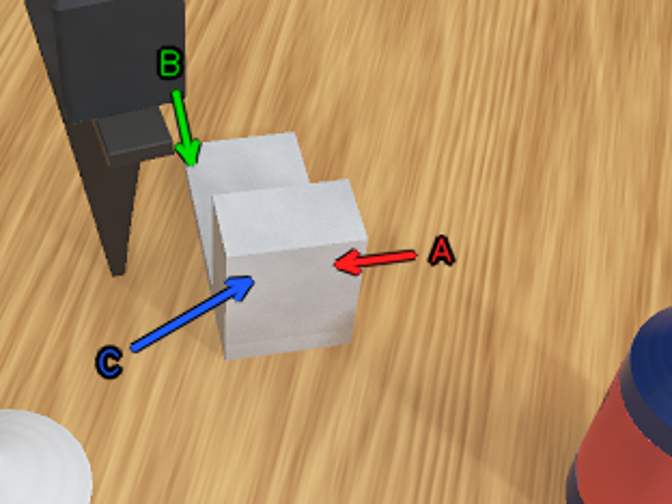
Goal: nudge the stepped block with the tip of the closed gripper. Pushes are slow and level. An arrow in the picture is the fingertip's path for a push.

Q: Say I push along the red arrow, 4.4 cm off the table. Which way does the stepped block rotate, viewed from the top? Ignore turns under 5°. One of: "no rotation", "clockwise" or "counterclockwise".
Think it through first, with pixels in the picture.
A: The push goes from (412, 255) to (339, 264).
In the picture, it goes mostly left.
The center of mass is at (275, 253). Projected to the push's height, it's at (277, 222).
The push's line passes below the center of mass.
Pushing left, below the center of mass, turns it clockwise.
Answer: clockwise
